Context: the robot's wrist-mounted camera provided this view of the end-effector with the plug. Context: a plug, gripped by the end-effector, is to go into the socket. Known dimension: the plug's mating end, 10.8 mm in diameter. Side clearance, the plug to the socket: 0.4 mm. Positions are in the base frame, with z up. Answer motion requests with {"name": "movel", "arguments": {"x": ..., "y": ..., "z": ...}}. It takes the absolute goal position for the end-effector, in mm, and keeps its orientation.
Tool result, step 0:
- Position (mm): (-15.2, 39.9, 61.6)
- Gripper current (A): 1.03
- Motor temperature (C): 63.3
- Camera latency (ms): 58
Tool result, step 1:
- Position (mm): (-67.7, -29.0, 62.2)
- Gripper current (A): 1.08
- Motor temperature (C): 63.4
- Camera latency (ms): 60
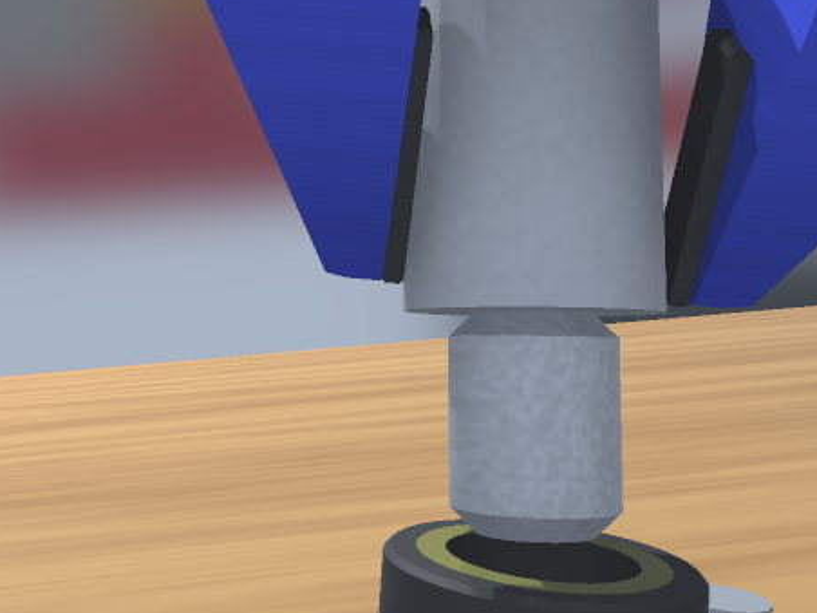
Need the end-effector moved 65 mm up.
{"name": "movel", "arguments": {"x": -67.7, "y": -29.0, "z": 127.2}}

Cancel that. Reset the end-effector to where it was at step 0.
{"name": "movel", "arguments": {"x": -15.2, "y": 39.9, "z": 61.6}}
